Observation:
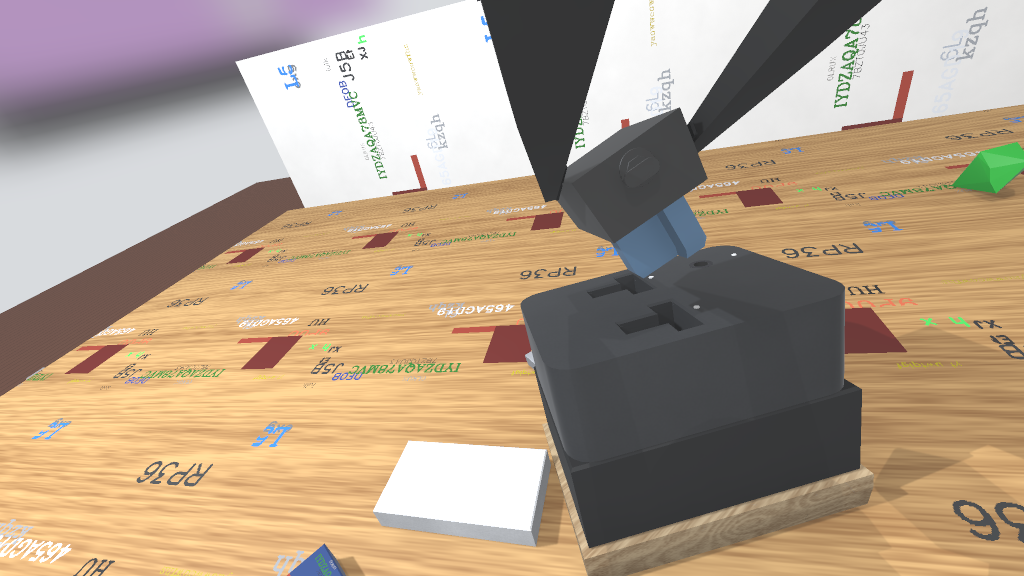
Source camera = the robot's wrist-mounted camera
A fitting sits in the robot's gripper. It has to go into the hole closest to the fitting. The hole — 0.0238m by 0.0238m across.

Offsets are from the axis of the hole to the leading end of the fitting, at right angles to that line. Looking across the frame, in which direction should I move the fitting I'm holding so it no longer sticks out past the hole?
To the left.
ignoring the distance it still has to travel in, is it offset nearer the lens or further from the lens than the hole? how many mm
nearer the lens, 1.5 mm
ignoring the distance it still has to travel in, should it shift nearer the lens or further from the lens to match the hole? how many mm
further from the lens, 1.5 mm
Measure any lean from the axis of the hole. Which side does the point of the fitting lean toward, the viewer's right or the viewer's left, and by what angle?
The viewer's right, 21°
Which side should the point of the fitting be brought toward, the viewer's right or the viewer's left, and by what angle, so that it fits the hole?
The viewer's left, 21°
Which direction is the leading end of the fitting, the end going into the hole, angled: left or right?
right
